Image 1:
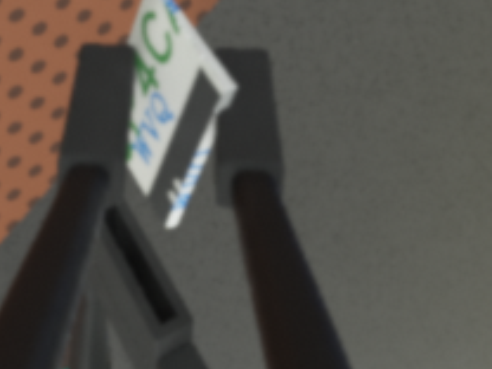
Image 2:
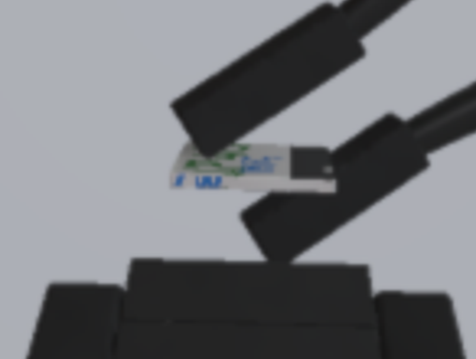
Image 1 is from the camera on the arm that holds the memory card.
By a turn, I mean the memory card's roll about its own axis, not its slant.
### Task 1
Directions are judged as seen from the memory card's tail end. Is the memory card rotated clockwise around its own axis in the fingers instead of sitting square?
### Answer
No
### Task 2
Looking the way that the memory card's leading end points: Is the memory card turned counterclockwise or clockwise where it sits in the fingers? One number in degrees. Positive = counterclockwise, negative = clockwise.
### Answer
31.7
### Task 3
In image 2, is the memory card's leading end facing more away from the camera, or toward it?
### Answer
Toward
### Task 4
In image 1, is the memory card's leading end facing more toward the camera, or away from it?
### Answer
Away
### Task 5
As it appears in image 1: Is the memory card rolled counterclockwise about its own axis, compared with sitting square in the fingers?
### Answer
Yes
